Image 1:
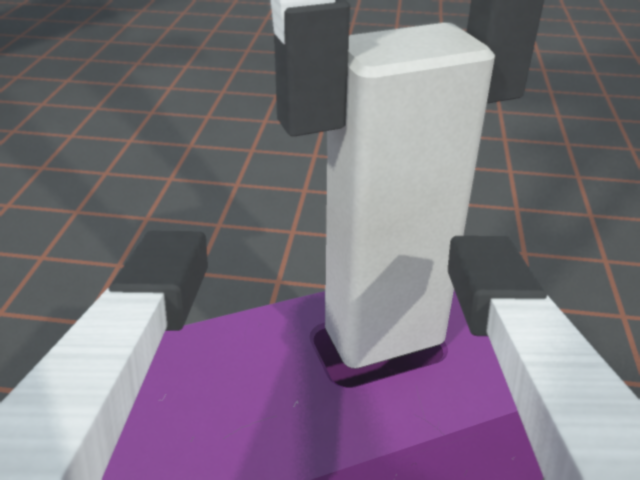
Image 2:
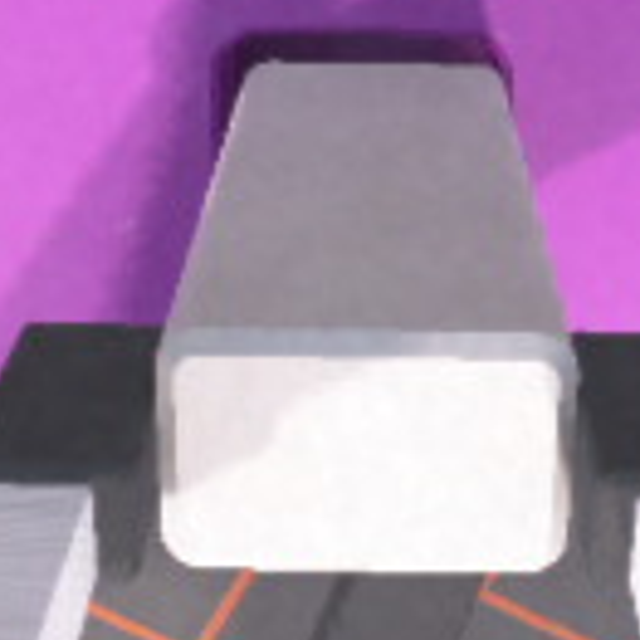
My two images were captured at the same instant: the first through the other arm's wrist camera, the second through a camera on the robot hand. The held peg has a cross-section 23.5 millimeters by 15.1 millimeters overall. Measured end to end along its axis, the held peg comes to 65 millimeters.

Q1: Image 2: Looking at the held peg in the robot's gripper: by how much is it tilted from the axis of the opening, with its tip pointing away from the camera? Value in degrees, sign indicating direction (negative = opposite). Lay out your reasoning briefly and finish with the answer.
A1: Tip at (373, 140)
50 mm back along its center line: (367, 355)
If it were straight, that would be at (370, 359)
The difference has a component of 3.3 px closer to the camera
At about 14.32 px/mm, that's 3.3 / 14.32 = 0.2 mm
Its back end leans asin(0.2 / 50) = 0° that way
=> 0
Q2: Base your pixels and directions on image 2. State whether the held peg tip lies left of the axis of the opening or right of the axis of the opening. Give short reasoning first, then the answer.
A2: Tip at (373, 140), opening at (360, 130)
Gap along the axis ≈ 2.3 mm
Pushed straight in, it lands at (373, 134)
Its miss has a component of 13.0 px right
Scale that way ≈ 10.79 px/mm
Offset = 13.0 / 10.79 = 1.2 mm
=> Right
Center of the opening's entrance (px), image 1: (378, 342)
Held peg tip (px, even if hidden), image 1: (384, 334)
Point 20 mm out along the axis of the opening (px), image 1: (384, 274)
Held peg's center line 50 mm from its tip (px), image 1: (403, 130)
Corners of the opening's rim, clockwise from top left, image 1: (308, 329), (412, 302), (450, 355), (337, 388)
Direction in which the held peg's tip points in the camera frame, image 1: [-0.01, 0.79, 0.61]
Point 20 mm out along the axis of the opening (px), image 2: (357, 197)
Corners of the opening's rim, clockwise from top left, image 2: (218, 35), (505, 39), (497, 224), (220, 219)
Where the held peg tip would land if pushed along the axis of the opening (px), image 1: (383, 342)
